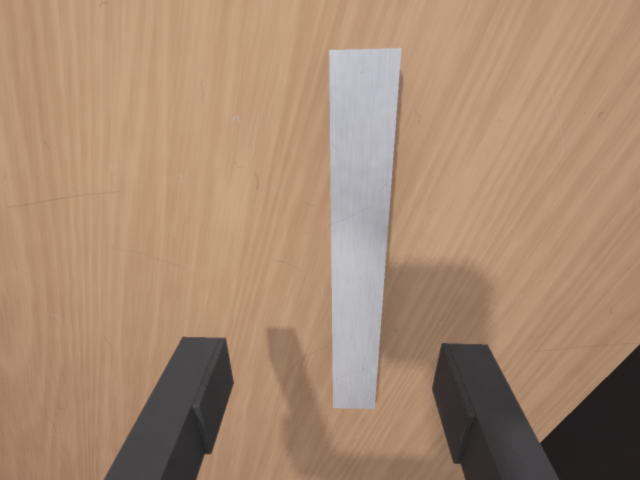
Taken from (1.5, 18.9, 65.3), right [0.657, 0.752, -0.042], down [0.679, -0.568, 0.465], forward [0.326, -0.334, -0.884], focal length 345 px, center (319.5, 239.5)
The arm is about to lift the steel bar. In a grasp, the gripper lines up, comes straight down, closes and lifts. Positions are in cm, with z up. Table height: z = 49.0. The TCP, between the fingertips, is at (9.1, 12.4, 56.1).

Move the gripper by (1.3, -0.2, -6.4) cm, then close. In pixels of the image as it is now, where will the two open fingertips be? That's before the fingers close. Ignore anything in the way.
(276, 285) and (415, 287)

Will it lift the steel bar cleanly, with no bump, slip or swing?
Yes.

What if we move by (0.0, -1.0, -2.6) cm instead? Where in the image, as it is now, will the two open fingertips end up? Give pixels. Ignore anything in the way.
(231, 325) and (401, 330)

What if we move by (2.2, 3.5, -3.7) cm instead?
(338, 290) and (508, 293)

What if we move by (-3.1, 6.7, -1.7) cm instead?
(310, 172) and (550, 173)
